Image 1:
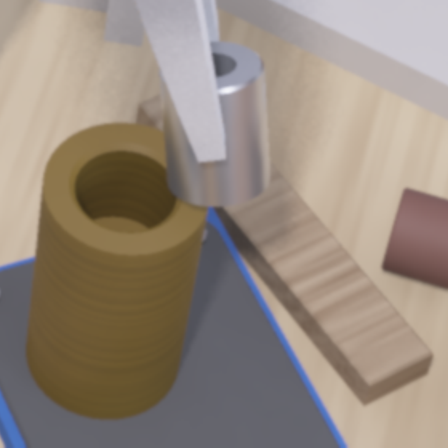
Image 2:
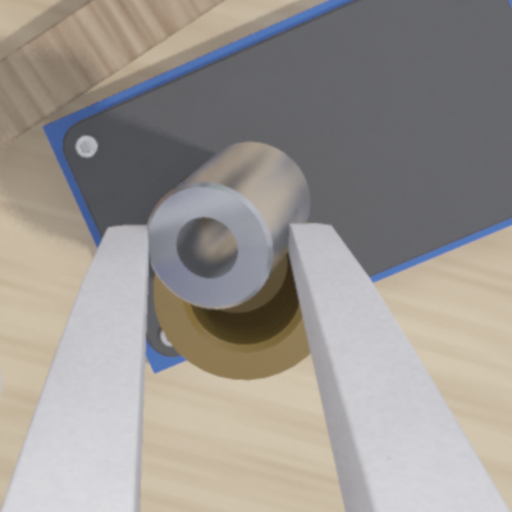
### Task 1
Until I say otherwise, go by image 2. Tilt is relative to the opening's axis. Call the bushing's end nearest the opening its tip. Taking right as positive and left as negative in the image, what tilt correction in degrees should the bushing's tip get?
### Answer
-20°
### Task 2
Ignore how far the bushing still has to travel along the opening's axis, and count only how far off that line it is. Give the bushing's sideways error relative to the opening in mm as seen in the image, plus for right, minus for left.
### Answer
+0.6 mm
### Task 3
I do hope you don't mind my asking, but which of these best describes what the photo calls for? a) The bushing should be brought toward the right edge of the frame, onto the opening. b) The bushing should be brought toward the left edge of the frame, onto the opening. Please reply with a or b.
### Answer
b
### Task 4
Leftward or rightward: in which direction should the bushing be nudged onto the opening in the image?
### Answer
Leftward
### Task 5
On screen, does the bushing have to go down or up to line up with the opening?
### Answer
Down
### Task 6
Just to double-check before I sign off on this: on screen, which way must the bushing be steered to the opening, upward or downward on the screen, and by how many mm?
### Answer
Downward, 15.9 mm
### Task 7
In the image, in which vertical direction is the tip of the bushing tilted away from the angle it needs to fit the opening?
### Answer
Up
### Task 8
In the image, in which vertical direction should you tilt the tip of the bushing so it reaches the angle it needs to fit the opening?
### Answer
Down
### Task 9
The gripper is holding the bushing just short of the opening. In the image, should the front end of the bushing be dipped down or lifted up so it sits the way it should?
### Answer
down
